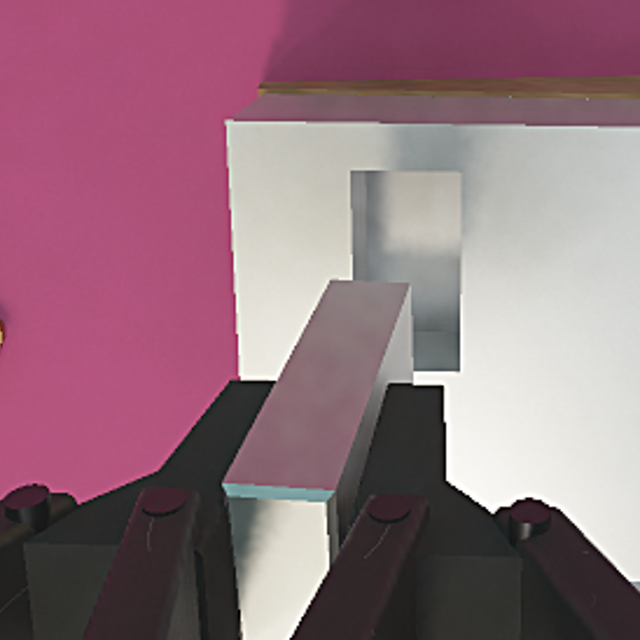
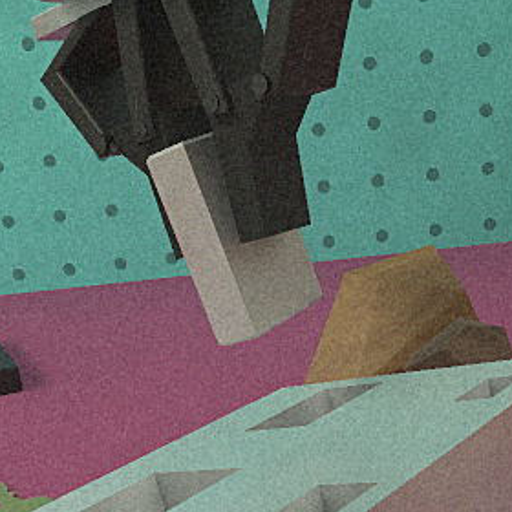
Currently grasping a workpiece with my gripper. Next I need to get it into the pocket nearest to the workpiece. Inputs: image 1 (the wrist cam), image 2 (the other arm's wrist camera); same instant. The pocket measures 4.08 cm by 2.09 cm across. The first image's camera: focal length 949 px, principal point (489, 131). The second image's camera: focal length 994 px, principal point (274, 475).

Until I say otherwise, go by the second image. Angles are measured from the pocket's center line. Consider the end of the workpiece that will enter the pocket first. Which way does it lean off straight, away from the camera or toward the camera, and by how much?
Away from the camera, 2.6°

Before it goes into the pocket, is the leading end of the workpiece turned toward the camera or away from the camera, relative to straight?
away

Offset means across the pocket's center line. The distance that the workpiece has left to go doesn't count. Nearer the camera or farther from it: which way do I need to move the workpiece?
Farther from it.

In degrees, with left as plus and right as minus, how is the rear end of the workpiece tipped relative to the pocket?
+6.4°

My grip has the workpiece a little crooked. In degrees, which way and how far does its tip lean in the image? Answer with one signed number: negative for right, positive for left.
-6.4°

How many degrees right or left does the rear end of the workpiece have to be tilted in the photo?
6.4° right.

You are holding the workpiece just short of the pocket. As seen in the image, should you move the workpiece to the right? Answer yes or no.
Yes

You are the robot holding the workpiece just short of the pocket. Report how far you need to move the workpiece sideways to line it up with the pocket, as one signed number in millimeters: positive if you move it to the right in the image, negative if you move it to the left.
+5.6 mm

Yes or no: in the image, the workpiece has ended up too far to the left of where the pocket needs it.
Yes
